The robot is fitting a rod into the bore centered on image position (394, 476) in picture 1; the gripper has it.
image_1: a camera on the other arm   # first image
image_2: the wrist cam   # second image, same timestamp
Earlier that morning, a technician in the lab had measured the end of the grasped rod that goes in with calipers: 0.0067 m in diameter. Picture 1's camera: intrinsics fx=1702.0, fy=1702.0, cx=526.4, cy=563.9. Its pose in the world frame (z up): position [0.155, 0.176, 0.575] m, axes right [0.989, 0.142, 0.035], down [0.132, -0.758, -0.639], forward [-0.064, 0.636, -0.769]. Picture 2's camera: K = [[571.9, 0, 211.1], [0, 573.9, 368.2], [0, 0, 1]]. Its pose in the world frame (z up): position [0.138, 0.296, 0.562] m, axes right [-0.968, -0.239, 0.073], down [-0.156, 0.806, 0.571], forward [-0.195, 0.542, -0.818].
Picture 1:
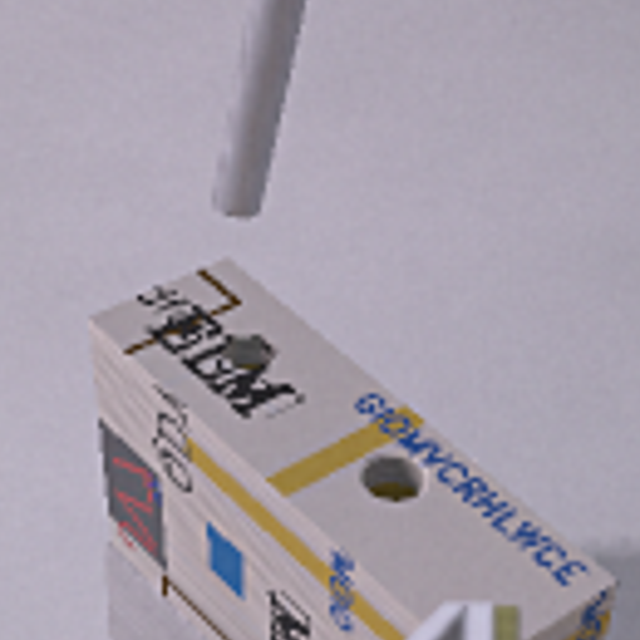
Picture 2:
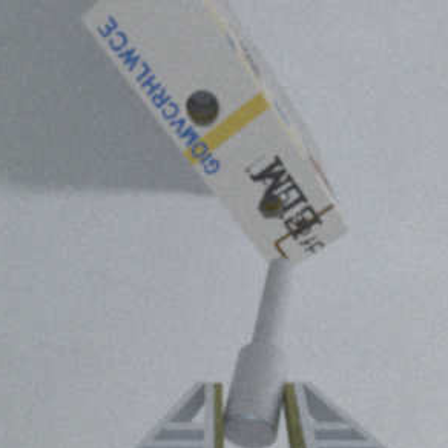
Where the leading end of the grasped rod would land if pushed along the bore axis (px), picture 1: (237, 311)
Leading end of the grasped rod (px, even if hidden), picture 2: (281, 267)
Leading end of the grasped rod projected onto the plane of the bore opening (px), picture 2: (275, 237)

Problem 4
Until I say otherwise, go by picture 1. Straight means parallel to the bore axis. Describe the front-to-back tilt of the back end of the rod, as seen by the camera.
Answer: Leaning away from the camera

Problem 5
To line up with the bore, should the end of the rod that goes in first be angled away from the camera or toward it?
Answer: away
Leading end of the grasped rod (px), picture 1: (235, 207)

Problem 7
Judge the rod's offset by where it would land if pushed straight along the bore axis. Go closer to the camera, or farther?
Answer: Closer.

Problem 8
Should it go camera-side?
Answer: Yes.
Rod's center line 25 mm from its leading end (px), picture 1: (272, 25)
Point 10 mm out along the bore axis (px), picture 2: (201, 120)
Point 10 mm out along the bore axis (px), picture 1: (397, 417)
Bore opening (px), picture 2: (201, 109)
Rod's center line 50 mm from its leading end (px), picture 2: (250, 425)

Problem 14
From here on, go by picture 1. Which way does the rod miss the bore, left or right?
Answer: left

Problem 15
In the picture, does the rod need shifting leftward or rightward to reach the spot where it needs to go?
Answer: It needs shifting rightward.
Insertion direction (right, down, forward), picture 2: [0.00, -0.62, 0.79]
